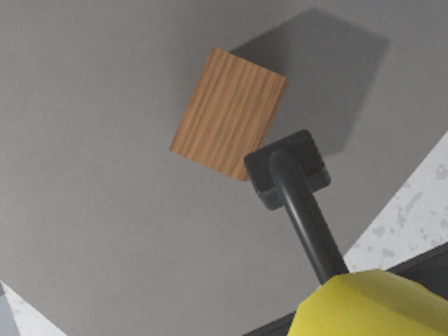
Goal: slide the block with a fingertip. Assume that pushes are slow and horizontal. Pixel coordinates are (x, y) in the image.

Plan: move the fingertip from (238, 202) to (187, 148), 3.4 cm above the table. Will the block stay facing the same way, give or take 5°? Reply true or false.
false
